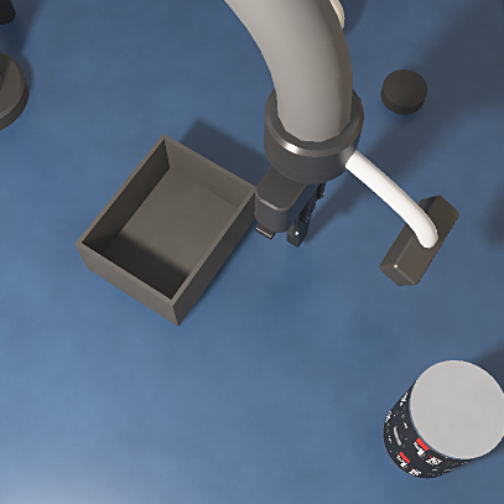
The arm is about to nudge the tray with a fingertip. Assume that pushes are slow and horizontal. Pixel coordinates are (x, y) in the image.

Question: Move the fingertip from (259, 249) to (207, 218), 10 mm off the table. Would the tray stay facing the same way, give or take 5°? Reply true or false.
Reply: false
